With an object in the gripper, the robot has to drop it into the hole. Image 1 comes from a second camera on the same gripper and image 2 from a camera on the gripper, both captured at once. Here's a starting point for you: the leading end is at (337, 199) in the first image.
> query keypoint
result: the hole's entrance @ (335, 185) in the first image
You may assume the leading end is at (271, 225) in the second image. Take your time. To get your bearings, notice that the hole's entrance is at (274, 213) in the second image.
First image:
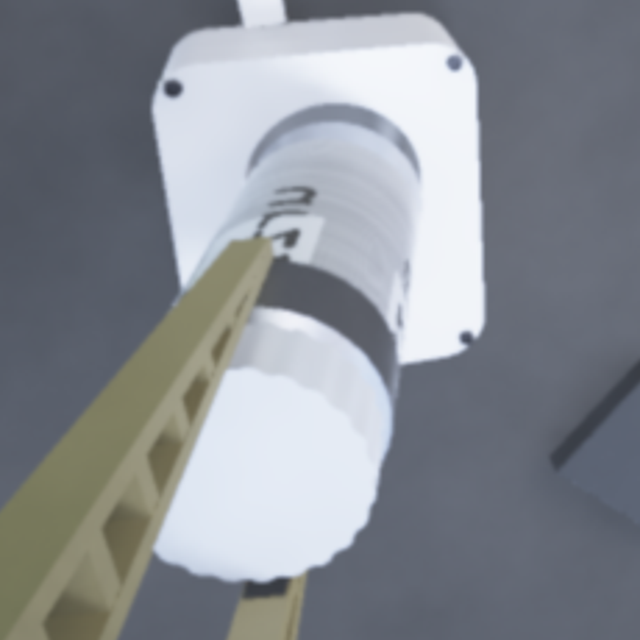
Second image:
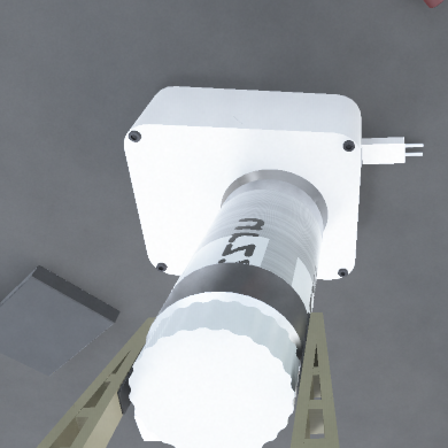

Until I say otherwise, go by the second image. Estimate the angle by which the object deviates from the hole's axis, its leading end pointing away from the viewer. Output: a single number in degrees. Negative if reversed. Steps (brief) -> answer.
If it were straight, the object would be seen about 40° from end-on
It's seen about 28° from end-on
Its back end leans 40 - 28 = 12° toward the viewer, so its leading end points away from the viewer
Answer: 12
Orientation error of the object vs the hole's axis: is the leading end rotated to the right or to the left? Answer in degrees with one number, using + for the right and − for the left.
3
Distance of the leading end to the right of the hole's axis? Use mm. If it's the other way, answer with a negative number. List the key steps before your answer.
Leading end at (271, 225), hole at (274, 213)
Gap along the axis ≈ 8.4 mm
Pushed straight in, it lands at (274, 213)
Its miss has a component of 0.4 px to the left
Scale that way ≈ 2.28 px/mm
Offset = 0.4 / 2.28 = 0.2 mm
Answer: -0.2
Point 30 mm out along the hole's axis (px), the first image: (343, 236)
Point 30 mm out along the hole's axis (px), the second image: (264, 260)
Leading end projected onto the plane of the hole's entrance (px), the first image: (335, 186)
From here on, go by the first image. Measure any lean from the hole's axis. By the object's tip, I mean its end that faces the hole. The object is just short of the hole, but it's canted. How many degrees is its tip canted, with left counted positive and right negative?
-13°
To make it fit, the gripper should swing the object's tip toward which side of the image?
Left
